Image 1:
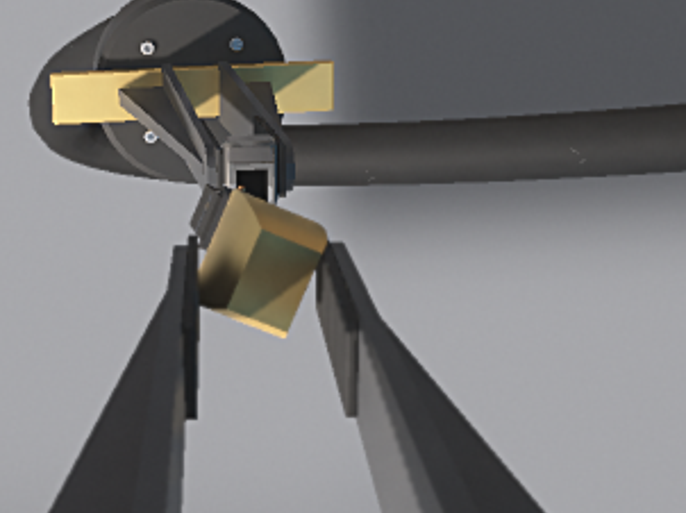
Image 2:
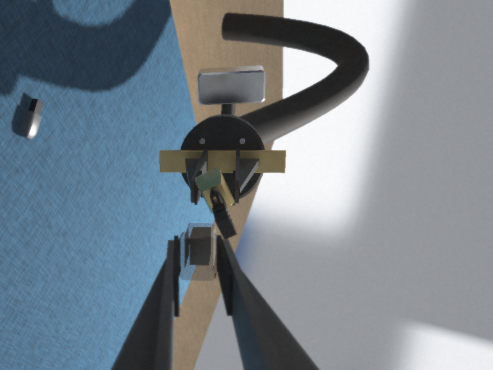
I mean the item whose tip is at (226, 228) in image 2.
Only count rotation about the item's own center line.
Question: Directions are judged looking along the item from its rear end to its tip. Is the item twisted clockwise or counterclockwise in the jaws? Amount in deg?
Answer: clockwise, 25°
